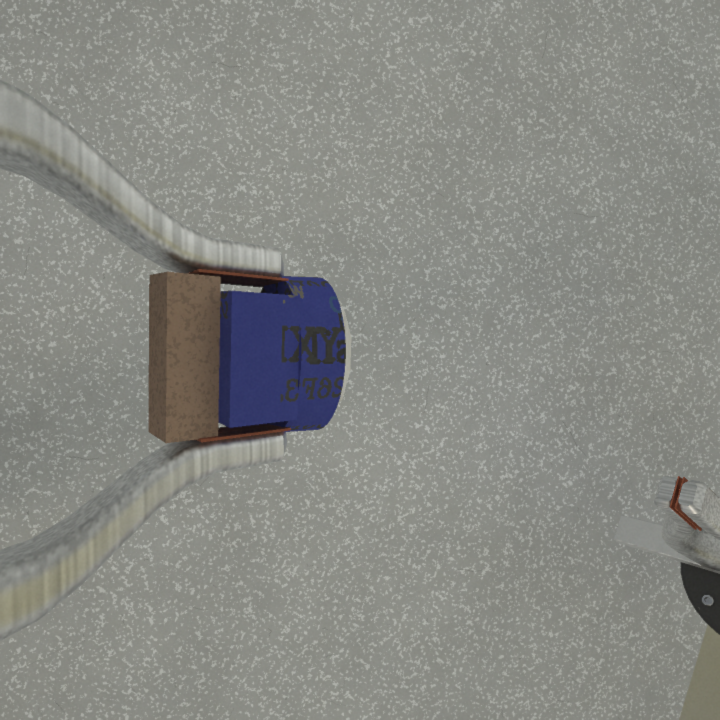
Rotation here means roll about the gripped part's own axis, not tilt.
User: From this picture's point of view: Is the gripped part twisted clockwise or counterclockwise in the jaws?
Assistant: Clockwise
